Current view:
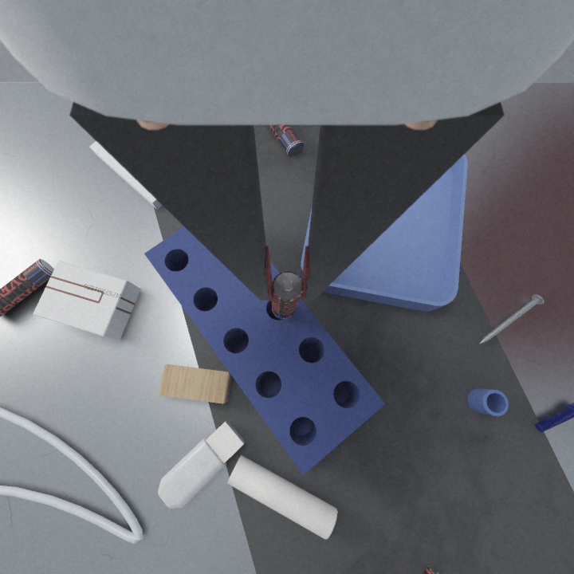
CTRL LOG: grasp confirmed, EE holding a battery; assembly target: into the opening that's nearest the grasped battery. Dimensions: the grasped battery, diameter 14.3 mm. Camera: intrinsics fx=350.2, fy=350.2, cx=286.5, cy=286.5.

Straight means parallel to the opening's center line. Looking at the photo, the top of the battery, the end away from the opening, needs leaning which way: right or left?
left
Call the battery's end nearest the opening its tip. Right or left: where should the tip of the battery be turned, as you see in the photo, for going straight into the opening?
right
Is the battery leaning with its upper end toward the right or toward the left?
Its upper end is leaning toward the right.
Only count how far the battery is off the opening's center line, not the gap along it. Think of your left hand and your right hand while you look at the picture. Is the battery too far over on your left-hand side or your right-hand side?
It's too far over on the right-hand side.
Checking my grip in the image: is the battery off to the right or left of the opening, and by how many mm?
Right, 3.2 mm
